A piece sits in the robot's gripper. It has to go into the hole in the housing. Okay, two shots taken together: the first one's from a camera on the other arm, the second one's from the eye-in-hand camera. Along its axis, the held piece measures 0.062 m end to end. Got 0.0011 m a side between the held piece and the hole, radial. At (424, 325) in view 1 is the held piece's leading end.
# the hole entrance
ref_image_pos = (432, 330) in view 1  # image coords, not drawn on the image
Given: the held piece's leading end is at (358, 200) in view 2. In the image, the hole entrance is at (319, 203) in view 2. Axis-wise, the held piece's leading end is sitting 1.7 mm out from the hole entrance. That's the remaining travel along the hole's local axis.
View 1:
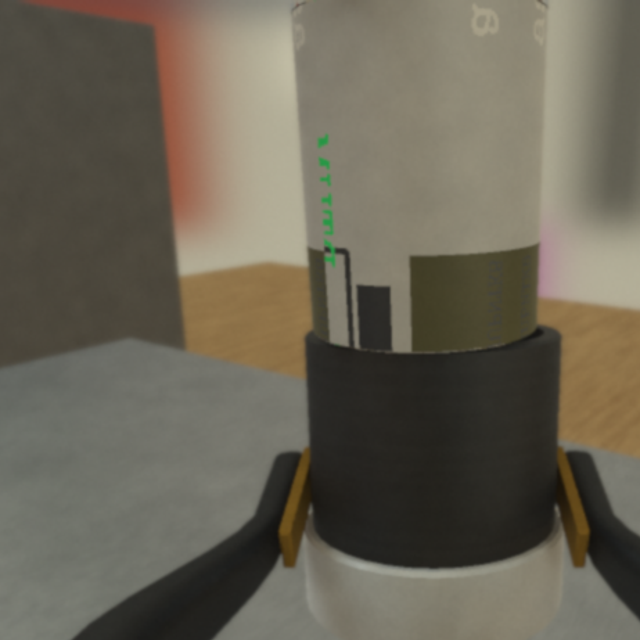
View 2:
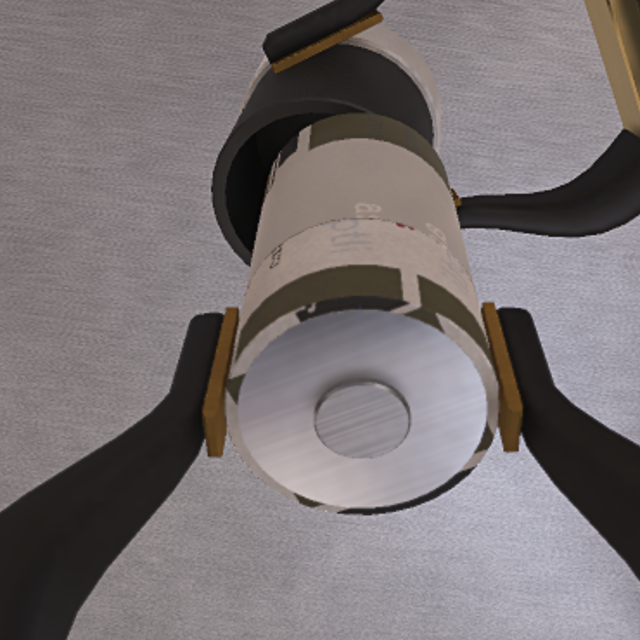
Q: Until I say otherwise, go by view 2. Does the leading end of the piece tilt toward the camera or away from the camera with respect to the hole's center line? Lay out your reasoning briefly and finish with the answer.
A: If it were straight, the piece would be seen about 27° from end-on
It's seen about 25° from end-on
Its tail end leans 27 - 25 = 2° toward the camera, so its leading end points away from the camera
Answer: away
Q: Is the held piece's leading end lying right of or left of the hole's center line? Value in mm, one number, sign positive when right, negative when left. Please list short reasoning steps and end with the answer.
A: Leading end at (358, 200), hole at (319, 203)
Gap along the axis ≈ 1.7 mm
Pushed straight in, it lands at (358, 196)
Its miss has a component of 36.2 px right
Scale that way ≈ 5.5 px/mm
Offset = 36.2 / 5.5 = 6.6 mm
Answer: 6.6
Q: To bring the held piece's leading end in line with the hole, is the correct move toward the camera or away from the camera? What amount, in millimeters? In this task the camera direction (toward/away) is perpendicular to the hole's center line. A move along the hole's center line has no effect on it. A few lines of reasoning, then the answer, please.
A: View 2: leading end at (358, 200), hole at (319, 203)
View 1: leading end at (424, 325), hole at (432, 330)
Let g be the gap along the axis, d the offset away from view 2's camera, and s the offset to the right in view 2
s ≈ 6.6 mm
In view 2 it looks -2.5 mm out along the axis: 0.47 g + 0.88 d - 0.04 s = -2.5
In view 1 it looks 0.7 mm out along the axis: 0.99 g + 0.08 d - 0.1 s = 0.7
Solving: g = 1.7 mm, d = -3.4 mm
Answer: away, 3.4 mm
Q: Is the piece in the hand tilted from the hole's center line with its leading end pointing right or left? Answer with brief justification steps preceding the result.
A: Leading end at (358, 200)
50 mm back along its center line: (361, 362)
If it were straight, that would be at (324, 371)
The difference has a component of 33.4 px right
At about 7.65 px/mm, that's 33.4 / 7.65 = 4.4 mm
Its tail end leans asin(4.4 / 50) = 5° that way, so its leading end points left
Answer: left
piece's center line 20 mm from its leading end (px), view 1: (422, 185)
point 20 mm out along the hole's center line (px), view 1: (432, 200)
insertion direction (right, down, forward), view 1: [0.01, 0.97, 0.22]
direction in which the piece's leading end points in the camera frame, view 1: [0.02, 0.95, 0.32]
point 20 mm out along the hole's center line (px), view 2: (304, 259)
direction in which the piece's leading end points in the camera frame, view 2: [0.00, -0.49, 0.87]
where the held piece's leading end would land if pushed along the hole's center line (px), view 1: (424, 337)
